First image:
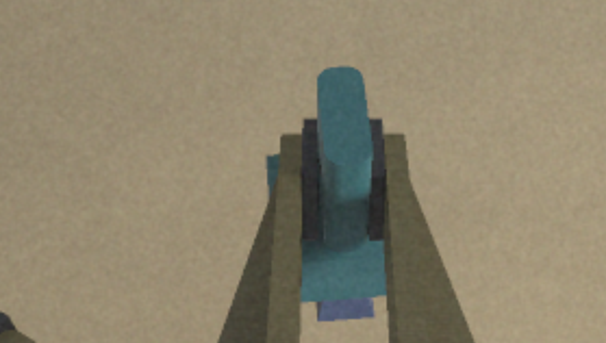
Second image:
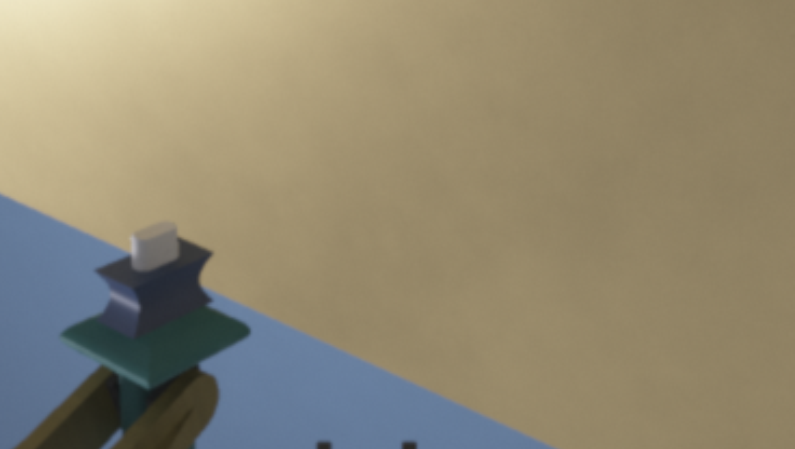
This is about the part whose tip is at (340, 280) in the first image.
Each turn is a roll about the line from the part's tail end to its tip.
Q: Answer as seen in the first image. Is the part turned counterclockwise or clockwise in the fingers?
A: Counterclockwise
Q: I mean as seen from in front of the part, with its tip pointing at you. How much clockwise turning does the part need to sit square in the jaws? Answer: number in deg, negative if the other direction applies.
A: -5
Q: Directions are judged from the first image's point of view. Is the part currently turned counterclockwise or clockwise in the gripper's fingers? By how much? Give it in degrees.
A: Counterclockwise, 5°
